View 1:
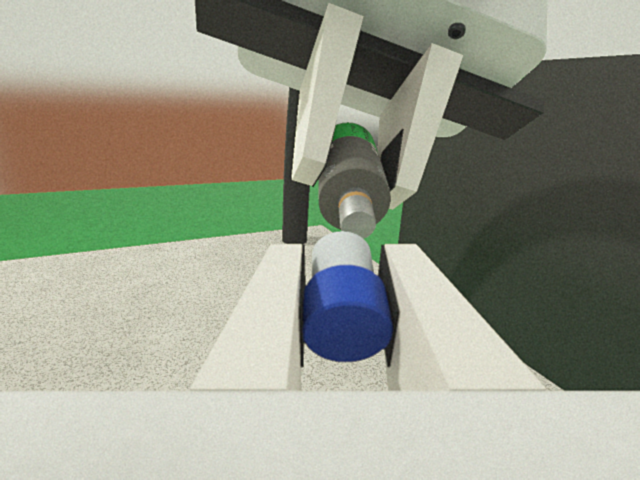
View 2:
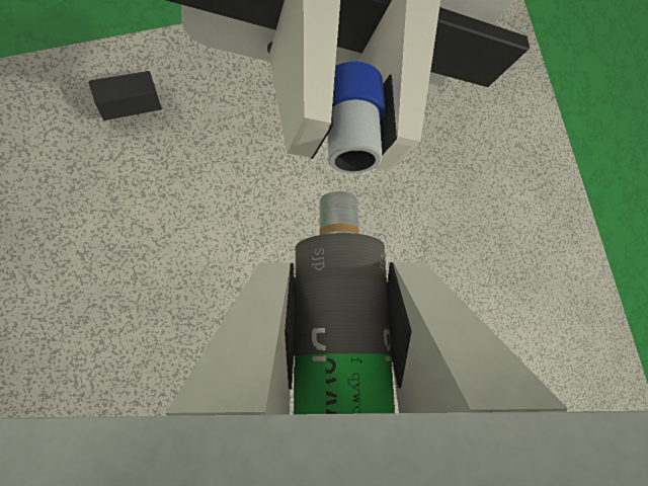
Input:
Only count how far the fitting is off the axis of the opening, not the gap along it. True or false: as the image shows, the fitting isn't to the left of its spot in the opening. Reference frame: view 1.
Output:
True
